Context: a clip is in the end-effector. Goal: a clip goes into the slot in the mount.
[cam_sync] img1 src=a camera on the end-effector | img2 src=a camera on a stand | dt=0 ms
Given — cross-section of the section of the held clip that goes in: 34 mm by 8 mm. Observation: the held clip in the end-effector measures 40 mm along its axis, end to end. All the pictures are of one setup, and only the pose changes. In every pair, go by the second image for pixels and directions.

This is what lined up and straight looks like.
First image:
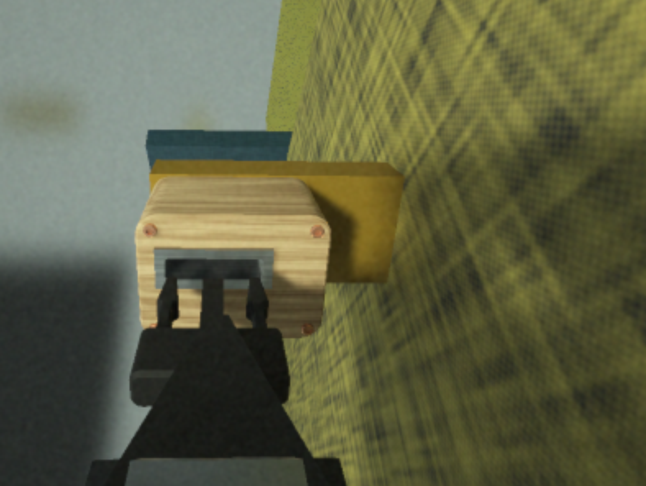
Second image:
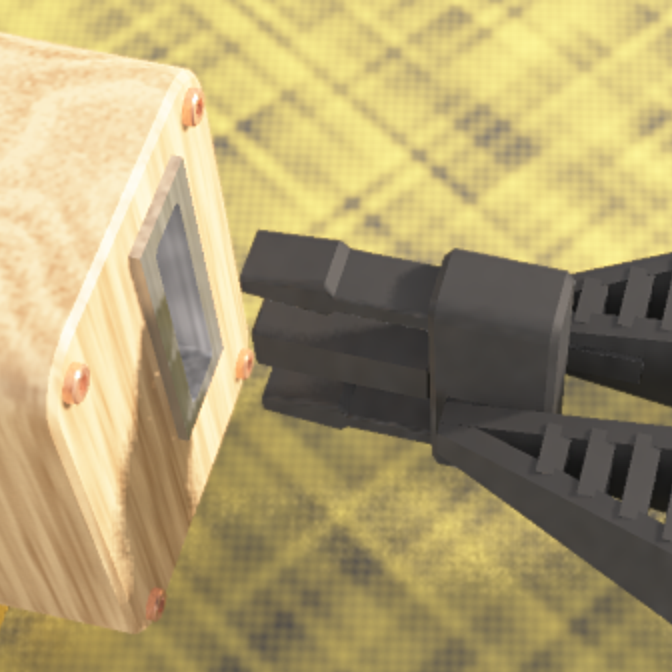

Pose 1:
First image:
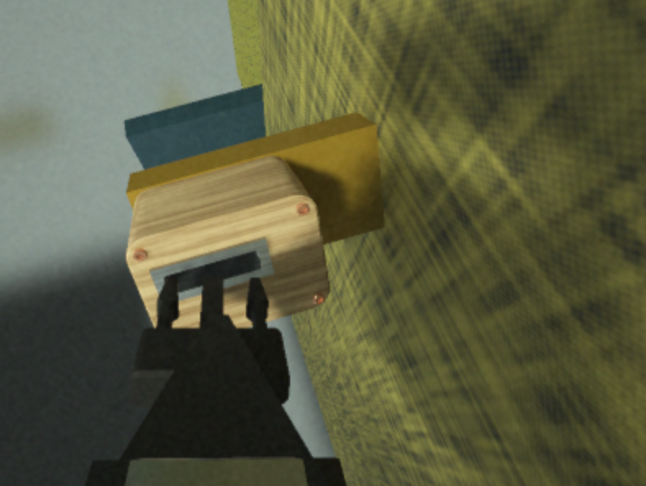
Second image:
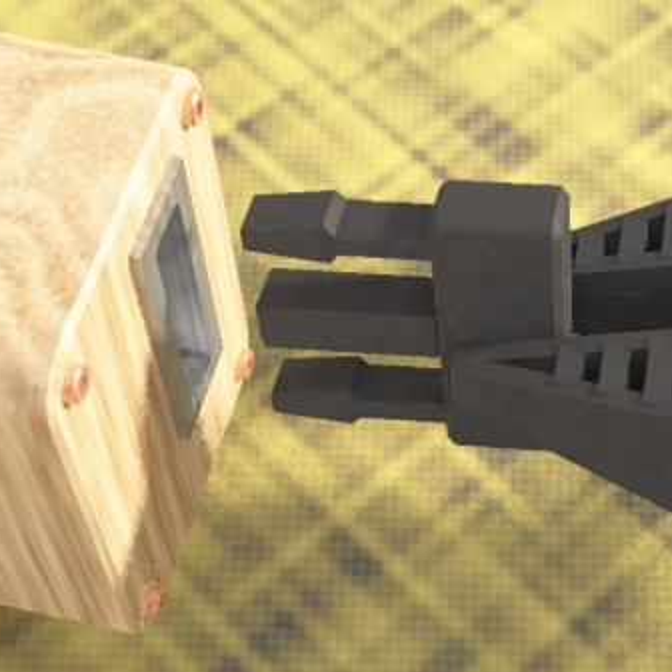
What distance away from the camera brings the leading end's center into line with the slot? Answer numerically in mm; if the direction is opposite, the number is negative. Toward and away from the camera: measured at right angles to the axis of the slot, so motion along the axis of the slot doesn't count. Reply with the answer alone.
-0.7

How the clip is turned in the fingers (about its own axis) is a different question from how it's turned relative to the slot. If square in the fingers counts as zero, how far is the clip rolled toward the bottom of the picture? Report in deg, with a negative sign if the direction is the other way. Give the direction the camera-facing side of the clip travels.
0

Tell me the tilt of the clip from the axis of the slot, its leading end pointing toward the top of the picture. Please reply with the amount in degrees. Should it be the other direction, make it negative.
-8

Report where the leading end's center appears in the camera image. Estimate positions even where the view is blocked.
x=264, y=307

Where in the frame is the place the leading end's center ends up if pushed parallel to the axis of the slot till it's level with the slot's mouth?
x=191, y=291

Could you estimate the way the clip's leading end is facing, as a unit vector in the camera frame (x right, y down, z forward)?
[-0.99, -0.07, 0.11]

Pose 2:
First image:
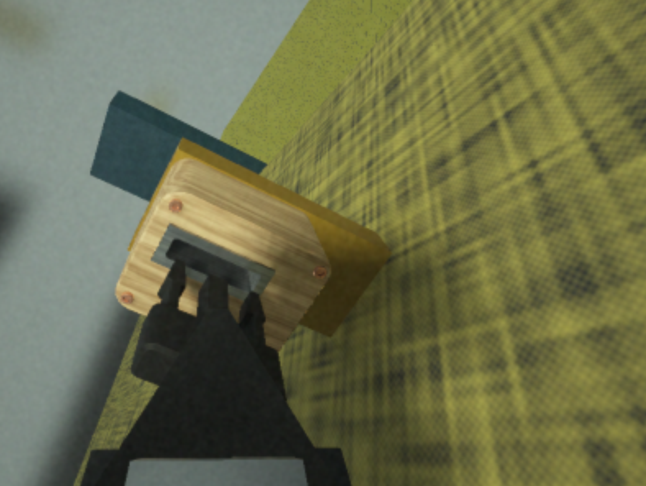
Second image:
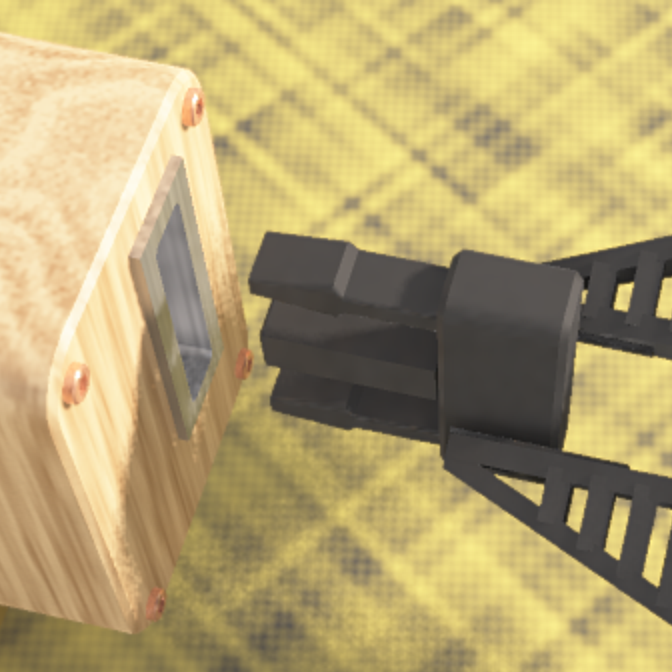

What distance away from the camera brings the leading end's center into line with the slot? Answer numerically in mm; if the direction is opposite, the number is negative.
-0.1

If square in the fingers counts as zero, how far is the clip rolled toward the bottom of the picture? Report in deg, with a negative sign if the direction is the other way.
-27

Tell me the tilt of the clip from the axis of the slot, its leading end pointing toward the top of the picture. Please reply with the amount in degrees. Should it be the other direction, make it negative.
0

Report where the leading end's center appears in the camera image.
x=269, y=325

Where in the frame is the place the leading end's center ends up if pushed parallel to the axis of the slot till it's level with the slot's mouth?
x=186, y=307

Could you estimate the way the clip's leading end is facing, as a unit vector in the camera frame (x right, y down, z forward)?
[-0.98, -0.20, 0.07]

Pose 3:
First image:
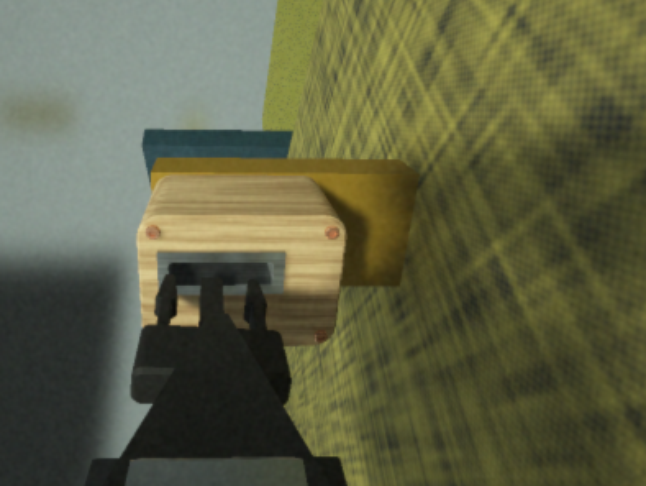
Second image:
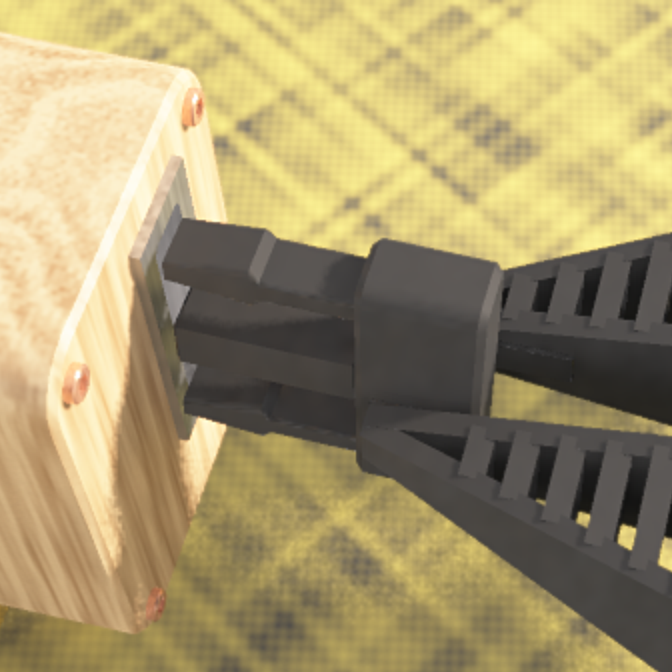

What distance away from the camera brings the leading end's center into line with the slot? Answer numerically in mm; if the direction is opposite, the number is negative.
5.0

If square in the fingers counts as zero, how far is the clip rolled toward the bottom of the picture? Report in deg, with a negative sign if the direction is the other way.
-5

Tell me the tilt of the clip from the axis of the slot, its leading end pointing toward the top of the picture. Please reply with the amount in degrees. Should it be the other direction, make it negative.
1

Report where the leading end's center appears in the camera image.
x=184, y=320

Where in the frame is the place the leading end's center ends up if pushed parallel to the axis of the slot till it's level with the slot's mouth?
x=172, y=317

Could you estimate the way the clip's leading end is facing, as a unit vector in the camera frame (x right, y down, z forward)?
[-0.97, -0.22, 0.06]

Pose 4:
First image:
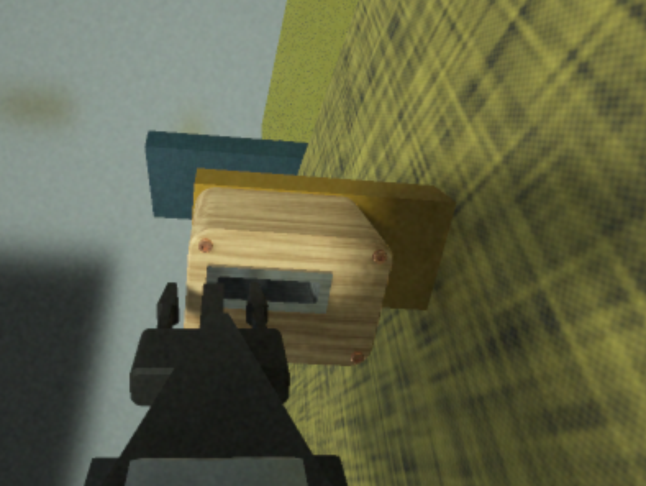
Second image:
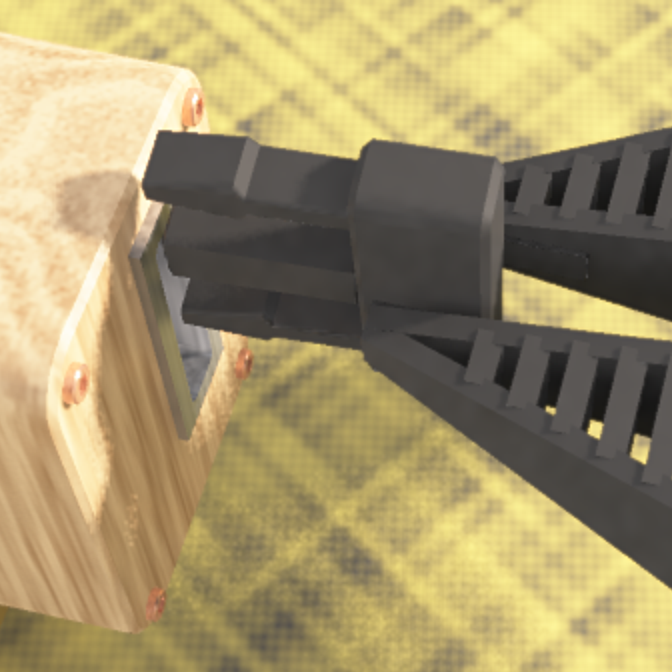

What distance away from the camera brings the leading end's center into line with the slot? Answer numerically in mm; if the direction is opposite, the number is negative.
15.9

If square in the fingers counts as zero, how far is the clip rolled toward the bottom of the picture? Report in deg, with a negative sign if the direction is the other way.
0

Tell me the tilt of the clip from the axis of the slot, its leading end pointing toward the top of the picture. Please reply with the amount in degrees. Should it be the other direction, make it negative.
-3

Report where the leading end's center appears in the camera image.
x=172, y=232

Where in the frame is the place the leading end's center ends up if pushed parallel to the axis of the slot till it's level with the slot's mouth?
x=161, y=229

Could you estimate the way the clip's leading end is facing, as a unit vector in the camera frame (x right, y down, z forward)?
[-0.99, -0.16, 0.05]

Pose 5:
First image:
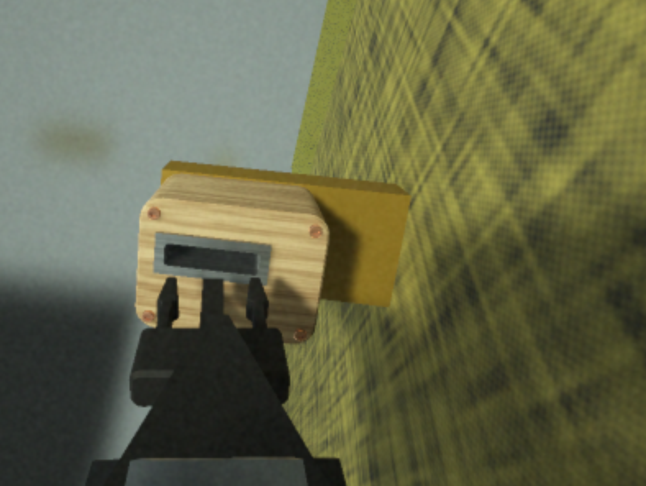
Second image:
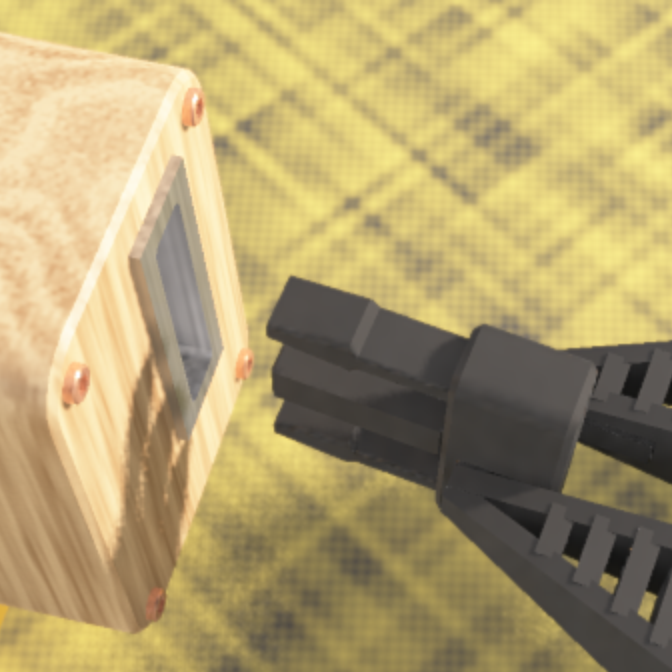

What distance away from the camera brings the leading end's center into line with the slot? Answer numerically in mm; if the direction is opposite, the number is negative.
-0.5

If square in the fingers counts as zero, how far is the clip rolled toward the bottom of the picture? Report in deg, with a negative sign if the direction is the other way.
0

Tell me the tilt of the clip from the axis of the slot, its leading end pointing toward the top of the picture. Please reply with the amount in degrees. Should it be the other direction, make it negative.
8

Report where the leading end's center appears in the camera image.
x=282, y=358

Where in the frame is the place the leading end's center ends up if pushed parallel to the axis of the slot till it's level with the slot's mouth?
x=181, y=337

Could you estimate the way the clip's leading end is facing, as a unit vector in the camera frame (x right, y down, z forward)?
[-0.94, -0.34, 0.04]
